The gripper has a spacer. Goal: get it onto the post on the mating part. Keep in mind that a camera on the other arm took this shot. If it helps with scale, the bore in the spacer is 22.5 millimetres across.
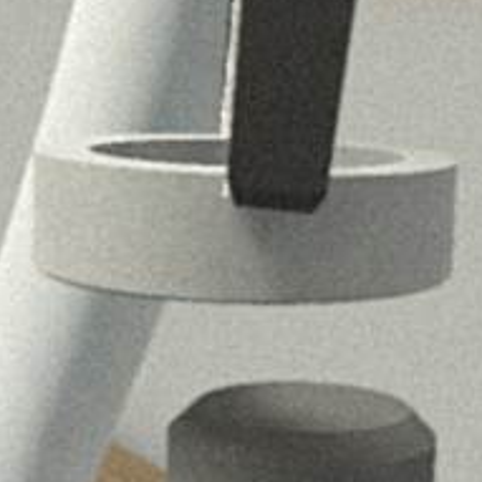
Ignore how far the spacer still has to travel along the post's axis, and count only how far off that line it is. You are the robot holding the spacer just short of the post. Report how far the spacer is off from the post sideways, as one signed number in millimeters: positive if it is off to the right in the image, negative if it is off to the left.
-4.6 mm

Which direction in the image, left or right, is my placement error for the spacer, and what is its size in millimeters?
Left, 4.6 mm

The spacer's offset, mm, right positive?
-4.6 mm
